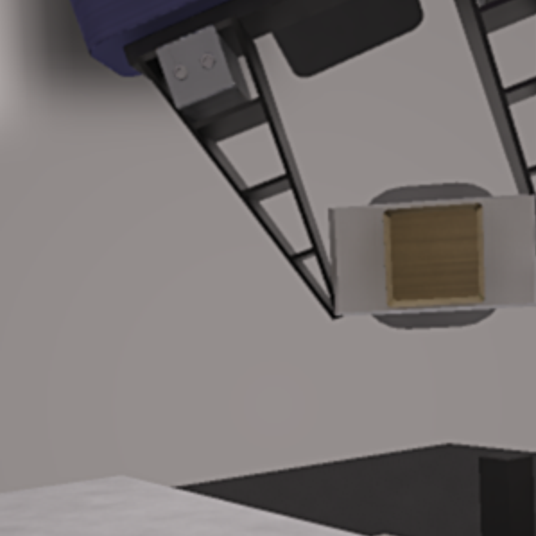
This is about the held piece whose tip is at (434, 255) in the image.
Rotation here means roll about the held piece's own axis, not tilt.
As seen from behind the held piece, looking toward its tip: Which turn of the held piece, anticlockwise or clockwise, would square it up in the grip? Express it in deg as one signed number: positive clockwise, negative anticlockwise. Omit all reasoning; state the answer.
16.4

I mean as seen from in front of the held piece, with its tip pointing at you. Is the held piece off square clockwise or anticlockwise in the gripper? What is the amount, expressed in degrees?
clockwise, 16.4°
